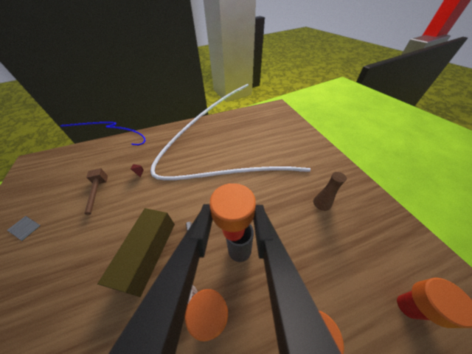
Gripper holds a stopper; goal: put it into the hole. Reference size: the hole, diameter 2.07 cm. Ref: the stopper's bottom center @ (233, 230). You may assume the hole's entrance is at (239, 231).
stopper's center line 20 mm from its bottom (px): (233, 217)
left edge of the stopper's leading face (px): (222, 230)
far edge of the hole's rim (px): (238, 220)
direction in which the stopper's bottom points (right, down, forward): [0.01, 0.67, 0.74]
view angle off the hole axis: 23°
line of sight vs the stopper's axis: 26°
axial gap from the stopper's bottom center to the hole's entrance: 12.7 mm
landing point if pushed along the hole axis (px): (233, 236)
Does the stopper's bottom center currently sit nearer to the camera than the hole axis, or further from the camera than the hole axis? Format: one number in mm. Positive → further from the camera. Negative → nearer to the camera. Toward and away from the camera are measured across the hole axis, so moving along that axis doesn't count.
-3.9
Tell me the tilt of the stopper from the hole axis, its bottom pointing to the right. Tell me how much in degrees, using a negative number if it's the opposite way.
-2
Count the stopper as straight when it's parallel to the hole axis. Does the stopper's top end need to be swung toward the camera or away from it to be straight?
The top end needs to be swung toward the camera.
